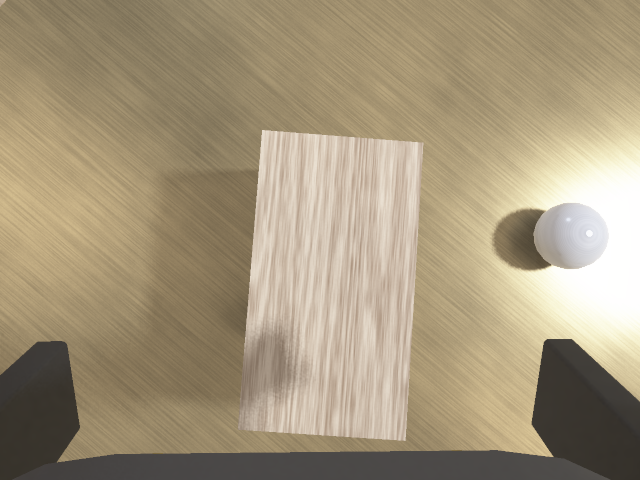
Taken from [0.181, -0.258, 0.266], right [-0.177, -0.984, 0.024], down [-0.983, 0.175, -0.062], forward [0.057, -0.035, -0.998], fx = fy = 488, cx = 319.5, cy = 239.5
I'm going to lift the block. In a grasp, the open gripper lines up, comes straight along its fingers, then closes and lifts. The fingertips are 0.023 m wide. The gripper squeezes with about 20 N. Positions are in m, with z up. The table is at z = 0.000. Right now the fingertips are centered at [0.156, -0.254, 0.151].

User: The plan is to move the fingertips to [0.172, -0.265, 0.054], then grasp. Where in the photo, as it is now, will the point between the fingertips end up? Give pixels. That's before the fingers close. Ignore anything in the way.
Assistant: [326, 289]

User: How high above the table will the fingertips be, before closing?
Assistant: 0.054 m

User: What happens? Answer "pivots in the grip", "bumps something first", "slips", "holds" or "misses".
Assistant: holds

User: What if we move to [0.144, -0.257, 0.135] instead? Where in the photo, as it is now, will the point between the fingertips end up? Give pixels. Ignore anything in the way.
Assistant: [327, 410]

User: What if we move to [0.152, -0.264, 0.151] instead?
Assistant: [355, 392]

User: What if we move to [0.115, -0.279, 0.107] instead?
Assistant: [410, 463]

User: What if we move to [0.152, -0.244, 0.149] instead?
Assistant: [271, 406]

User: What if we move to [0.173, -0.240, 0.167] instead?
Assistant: [224, 326]

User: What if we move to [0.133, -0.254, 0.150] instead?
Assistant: [325, 477]

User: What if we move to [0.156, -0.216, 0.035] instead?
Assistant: [228, 340]
